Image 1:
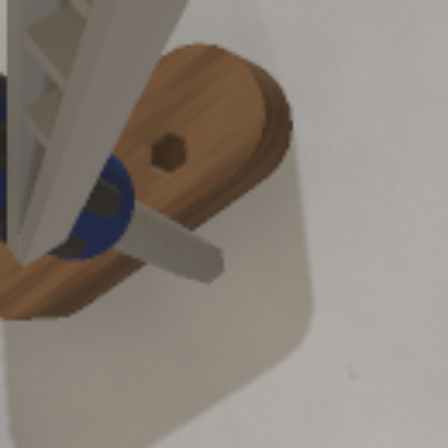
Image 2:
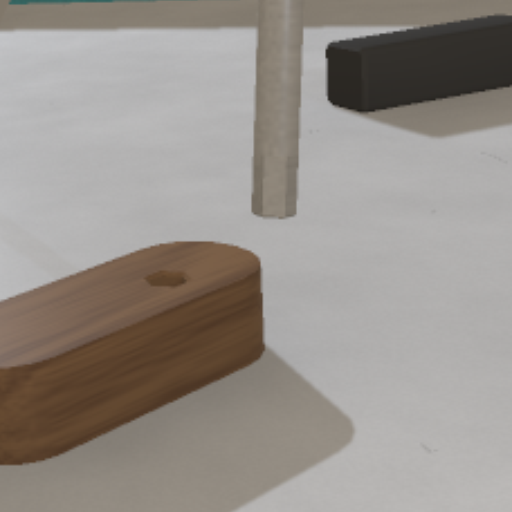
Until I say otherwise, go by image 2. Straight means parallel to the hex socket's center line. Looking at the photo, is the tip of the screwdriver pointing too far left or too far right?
It's pointing too far left.

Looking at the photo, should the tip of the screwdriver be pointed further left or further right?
It should be pointed further right.

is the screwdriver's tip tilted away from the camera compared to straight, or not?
no

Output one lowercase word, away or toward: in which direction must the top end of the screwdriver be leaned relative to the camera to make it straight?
toward

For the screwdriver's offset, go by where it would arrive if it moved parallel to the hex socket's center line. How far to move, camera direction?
15.8 mm away from the camera.

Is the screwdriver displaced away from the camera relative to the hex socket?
No

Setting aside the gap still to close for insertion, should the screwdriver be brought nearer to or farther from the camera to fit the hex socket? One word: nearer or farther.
farther

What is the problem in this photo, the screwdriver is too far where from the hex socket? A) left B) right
B

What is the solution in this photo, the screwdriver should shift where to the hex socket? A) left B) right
A
